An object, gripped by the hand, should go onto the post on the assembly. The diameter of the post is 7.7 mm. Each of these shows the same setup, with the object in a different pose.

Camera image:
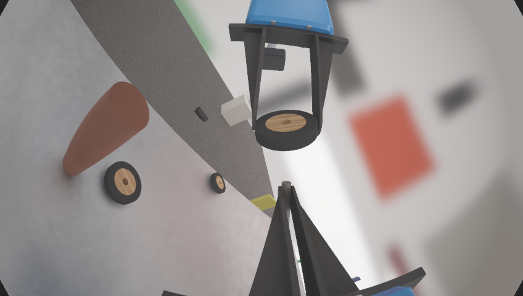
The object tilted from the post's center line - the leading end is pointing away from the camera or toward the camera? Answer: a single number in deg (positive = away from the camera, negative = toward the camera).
26.3
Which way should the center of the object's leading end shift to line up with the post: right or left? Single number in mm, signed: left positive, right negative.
0
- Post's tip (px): (286, 182)
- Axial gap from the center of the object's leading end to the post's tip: 37 mm

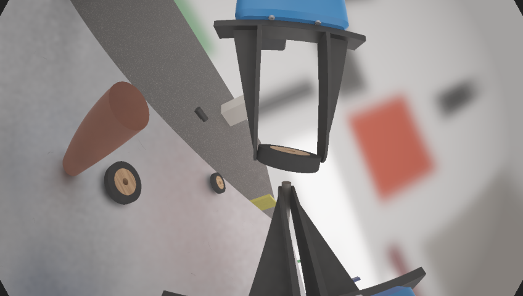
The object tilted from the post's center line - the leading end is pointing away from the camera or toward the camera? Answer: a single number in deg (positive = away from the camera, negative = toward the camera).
-1.8
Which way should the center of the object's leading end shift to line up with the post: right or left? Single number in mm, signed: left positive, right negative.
0
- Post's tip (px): (286, 182)
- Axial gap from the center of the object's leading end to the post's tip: 15 mm

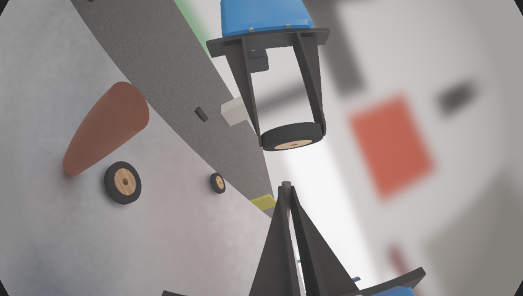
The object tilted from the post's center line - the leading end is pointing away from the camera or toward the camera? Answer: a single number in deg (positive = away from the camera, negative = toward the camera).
-15.8
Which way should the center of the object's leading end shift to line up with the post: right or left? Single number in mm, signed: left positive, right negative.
5
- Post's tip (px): (286, 182)
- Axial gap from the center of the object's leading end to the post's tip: 29 mm

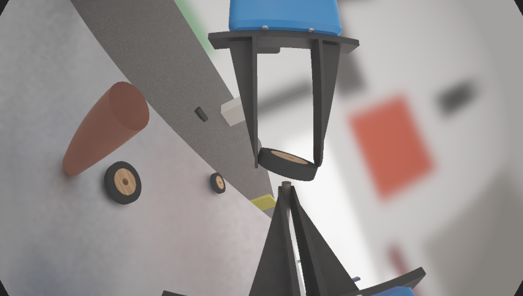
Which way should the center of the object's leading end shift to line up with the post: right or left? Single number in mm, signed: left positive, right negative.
-1
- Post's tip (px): (286, 182)
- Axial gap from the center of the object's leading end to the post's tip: 9 mm

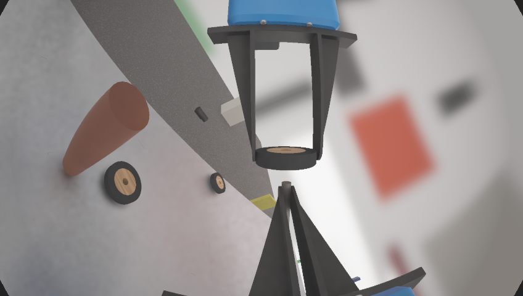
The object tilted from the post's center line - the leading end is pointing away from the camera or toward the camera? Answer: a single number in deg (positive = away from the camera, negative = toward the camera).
0.0
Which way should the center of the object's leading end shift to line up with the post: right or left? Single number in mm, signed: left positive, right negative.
-1
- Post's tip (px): (286, 182)
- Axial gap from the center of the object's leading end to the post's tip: 15 mm

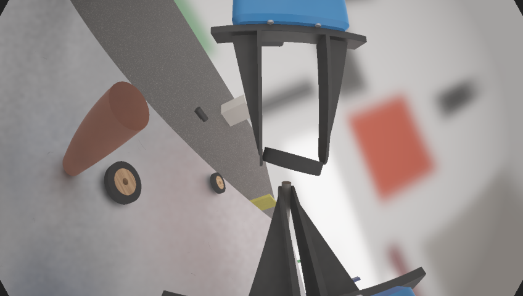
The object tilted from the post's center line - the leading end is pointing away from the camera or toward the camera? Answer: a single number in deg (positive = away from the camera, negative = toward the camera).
-10.7
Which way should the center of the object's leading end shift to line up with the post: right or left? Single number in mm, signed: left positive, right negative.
3
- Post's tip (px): (286, 182)
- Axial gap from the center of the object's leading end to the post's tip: 11 mm

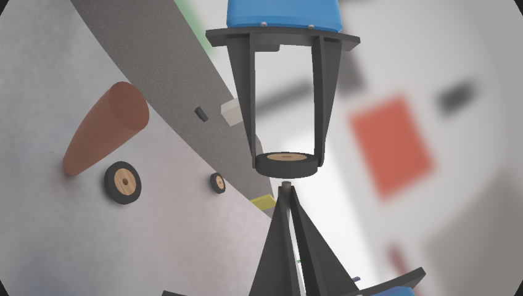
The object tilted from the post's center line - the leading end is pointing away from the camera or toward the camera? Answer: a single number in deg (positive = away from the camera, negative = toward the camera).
0.0
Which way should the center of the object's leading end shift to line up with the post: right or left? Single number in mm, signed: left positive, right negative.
0
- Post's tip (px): (286, 182)
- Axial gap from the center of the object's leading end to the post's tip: 10 mm

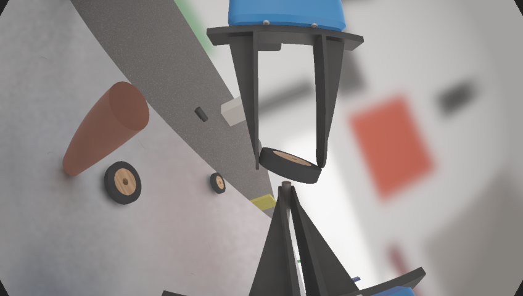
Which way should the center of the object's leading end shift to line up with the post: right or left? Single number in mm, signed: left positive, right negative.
1
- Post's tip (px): (286, 182)
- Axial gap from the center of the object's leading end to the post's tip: 10 mm
